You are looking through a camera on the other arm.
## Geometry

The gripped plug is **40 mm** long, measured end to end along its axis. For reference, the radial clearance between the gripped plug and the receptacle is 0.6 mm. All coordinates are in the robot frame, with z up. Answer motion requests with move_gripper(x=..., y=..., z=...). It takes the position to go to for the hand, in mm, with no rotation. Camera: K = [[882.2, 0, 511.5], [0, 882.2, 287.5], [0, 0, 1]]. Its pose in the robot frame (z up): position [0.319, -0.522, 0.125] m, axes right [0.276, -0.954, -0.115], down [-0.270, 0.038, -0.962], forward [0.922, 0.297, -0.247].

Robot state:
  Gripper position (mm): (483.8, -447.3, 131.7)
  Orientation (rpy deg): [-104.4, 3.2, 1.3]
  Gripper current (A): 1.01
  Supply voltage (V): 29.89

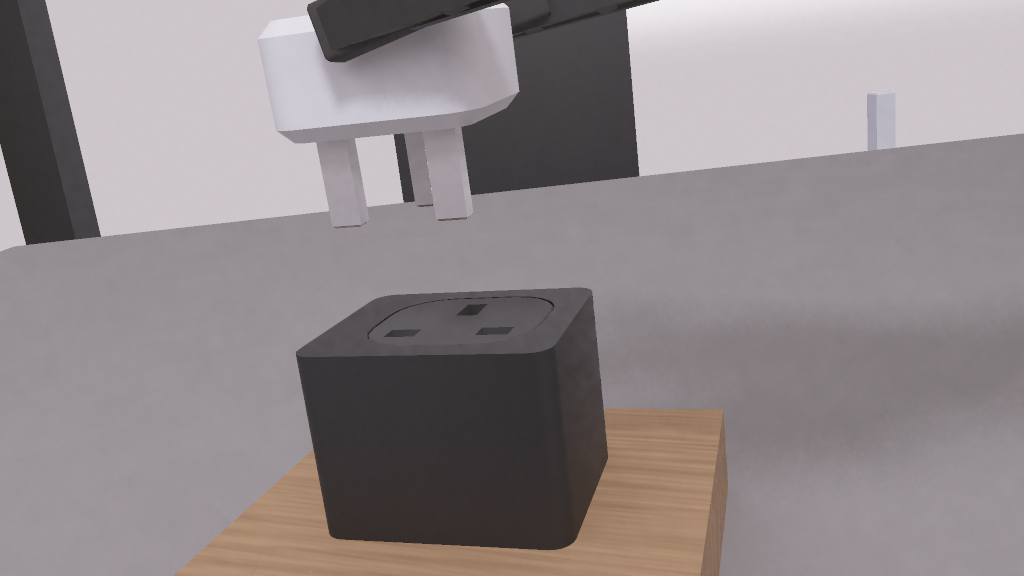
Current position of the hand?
(483.8, -447.3, 131.7)
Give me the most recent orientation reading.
[-104.4, 3.2, 1.3]
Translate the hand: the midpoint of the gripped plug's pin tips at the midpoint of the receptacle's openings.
move_gripper(x=501.4, y=-446.5, z=102.7)
